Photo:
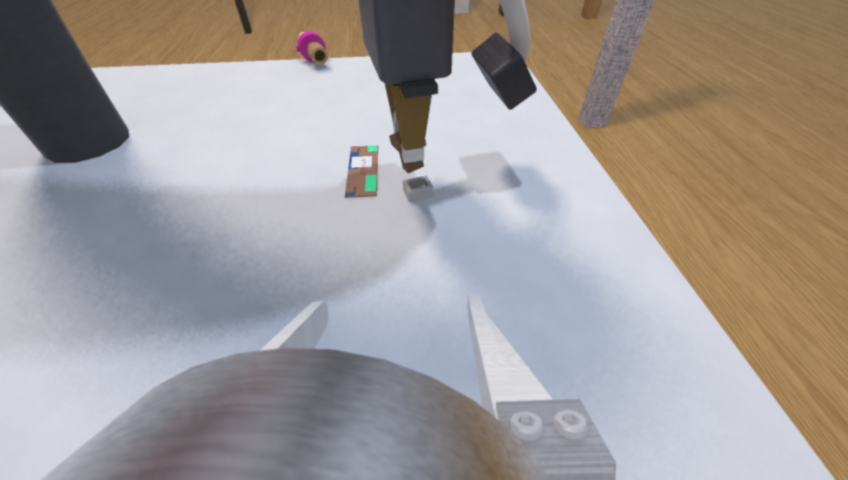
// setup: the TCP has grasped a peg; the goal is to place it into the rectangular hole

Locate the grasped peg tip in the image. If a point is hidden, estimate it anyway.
[413, 168]
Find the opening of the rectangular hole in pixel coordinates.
[417, 183]
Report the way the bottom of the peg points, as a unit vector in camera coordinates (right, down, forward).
[0.16, 0.70, 0.70]
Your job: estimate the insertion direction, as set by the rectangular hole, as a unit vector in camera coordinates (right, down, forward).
[0.00, 0.69, 0.72]
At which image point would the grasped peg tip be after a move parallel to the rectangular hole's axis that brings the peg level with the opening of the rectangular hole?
[413, 178]
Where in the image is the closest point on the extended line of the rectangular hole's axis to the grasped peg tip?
[417, 173]
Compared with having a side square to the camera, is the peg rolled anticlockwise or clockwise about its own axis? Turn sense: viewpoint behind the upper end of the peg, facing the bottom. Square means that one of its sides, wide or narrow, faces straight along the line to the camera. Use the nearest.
anticlockwise
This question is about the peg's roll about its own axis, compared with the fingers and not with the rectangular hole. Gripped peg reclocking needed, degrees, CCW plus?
-13°
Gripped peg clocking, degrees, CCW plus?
+13°
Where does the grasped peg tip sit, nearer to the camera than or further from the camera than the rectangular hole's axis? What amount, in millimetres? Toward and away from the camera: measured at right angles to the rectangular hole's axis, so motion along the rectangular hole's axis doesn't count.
further, 7.0 mm
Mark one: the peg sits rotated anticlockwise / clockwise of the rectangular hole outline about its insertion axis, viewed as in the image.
anticlockwise
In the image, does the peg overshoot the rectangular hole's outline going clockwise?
No.
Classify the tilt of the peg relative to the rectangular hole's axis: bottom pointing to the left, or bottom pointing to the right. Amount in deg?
right, 9°
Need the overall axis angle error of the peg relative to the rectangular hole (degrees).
9°
